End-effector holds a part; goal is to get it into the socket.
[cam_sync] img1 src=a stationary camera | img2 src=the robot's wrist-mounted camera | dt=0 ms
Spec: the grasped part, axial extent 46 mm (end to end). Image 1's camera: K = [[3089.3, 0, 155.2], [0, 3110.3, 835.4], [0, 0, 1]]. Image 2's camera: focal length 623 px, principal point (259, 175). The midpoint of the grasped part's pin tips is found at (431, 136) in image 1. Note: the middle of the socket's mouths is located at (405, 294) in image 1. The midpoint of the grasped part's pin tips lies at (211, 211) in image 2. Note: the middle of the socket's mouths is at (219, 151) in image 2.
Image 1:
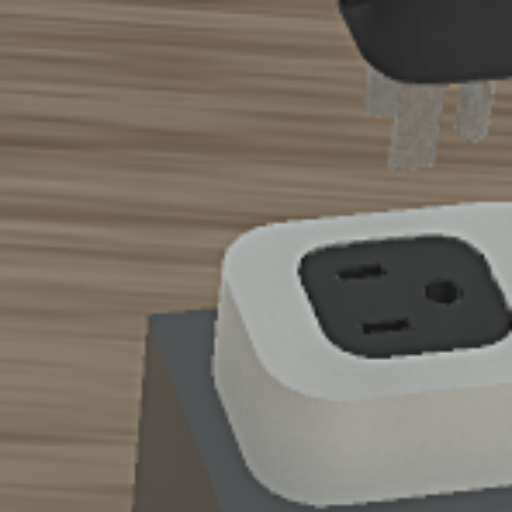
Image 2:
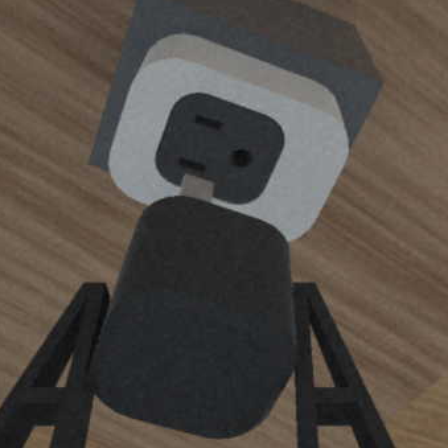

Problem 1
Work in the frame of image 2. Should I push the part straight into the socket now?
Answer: Yes. It's lined up and straight, so slide it straight in.
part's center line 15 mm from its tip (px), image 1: (445, 46)
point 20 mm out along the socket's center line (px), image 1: (422, 184)
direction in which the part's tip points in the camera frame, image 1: [-0.07, 0.66, 0.74]
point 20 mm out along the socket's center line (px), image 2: (214, 191)
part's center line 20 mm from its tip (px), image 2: (204, 269)
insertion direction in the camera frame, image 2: [0.00, -0.48, 0.88]
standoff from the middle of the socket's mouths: 28 mm
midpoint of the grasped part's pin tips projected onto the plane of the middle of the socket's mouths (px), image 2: (219, 152)
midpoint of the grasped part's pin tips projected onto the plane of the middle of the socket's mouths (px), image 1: (406, 295)
